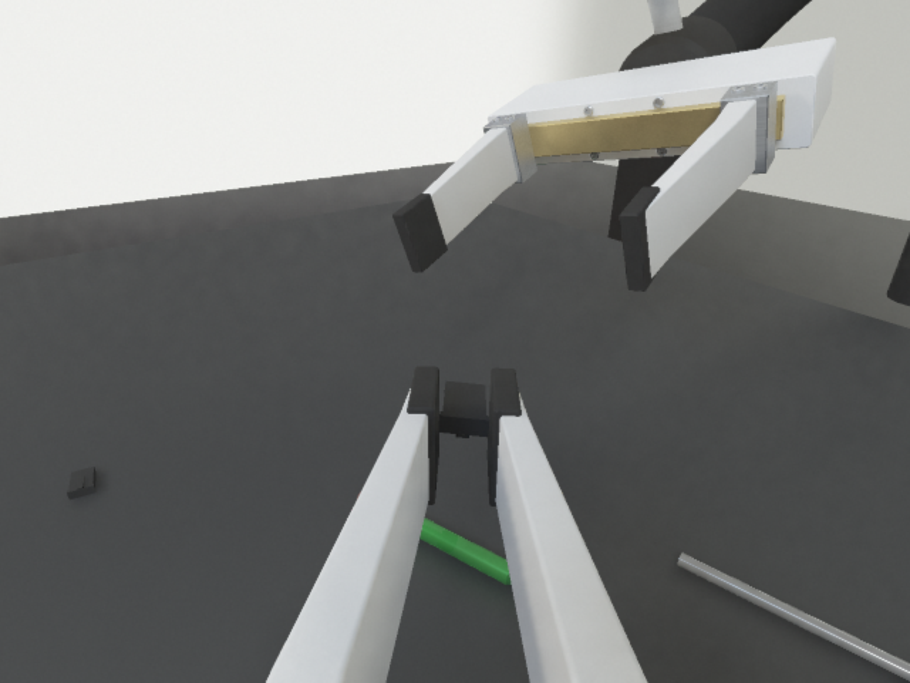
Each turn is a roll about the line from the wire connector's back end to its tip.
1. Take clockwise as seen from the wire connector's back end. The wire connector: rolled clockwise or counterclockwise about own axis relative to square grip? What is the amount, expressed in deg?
5 deg clockwise
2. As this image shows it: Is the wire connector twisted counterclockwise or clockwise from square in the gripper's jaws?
Clockwise
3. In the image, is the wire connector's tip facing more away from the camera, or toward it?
Away
